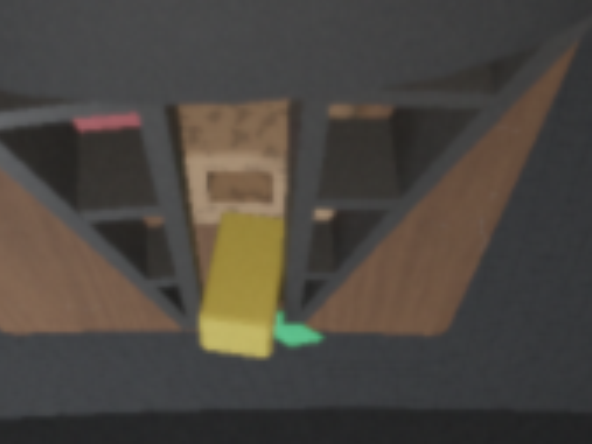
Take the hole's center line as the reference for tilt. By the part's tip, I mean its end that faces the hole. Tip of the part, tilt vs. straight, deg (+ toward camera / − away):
-7.2°
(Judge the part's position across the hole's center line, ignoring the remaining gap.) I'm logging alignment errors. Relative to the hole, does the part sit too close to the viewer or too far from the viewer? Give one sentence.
It sits too close to the viewer.
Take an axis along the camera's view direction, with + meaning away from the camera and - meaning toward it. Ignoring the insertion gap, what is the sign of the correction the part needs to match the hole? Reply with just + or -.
+
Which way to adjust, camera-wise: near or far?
Far.
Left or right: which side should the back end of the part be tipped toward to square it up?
Right
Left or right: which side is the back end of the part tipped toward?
Left
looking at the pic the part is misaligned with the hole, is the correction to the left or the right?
to the left
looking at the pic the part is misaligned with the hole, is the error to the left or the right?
to the right
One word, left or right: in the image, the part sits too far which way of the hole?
right
